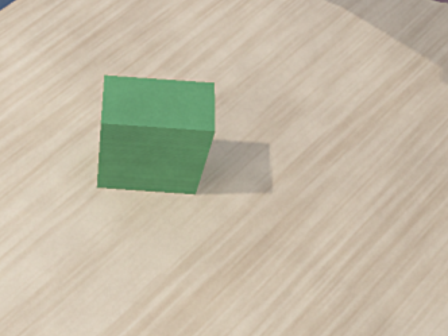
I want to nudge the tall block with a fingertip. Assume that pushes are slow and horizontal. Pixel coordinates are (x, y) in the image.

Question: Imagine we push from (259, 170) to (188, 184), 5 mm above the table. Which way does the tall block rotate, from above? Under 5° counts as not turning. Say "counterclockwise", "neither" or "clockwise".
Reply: clockwise
